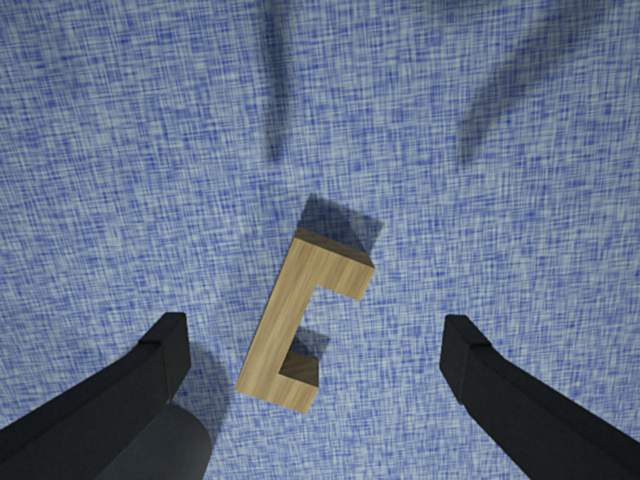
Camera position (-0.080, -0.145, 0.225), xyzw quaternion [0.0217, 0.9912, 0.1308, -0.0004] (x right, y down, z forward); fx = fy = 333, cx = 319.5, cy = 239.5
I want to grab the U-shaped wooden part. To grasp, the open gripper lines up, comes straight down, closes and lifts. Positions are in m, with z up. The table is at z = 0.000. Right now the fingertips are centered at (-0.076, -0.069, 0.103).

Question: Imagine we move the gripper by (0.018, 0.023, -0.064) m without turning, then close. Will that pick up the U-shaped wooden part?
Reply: No.

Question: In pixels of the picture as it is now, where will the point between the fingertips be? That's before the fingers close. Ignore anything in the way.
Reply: (289, 317)
